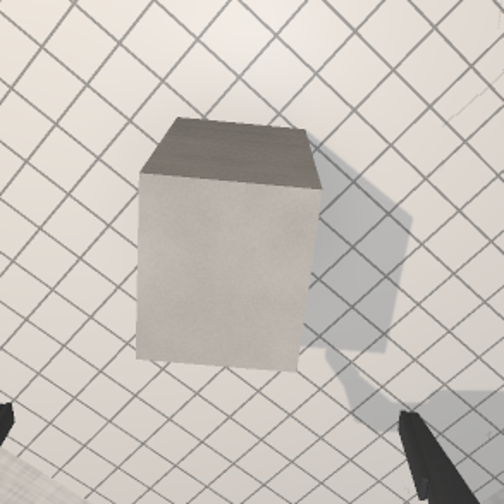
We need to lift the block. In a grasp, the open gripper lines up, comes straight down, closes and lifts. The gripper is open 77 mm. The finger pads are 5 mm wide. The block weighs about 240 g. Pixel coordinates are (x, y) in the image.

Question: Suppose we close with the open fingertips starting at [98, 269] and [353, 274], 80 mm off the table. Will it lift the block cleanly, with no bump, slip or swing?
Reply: No
